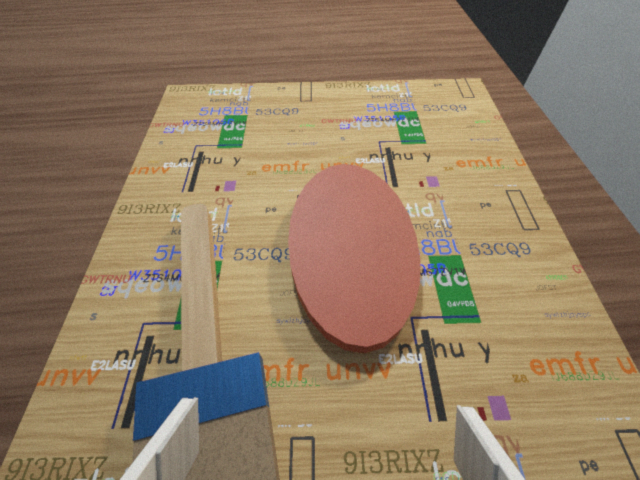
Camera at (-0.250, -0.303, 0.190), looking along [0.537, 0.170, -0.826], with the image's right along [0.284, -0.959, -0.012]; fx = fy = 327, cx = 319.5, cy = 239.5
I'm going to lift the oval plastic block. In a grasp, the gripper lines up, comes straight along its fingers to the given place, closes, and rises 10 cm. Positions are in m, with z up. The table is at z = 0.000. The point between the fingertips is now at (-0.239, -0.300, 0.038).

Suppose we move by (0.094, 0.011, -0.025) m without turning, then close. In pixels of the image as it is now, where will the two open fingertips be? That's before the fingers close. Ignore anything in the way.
(268, 259) and (433, 262)

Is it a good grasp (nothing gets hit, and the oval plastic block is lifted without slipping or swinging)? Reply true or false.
true

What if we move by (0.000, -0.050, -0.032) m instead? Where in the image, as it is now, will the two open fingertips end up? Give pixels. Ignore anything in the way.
(318, 466) and (545, 474)

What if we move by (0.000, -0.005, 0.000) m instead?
(208, 428) and (466, 436)

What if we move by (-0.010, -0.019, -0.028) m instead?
(245, 468) and (477, 476)
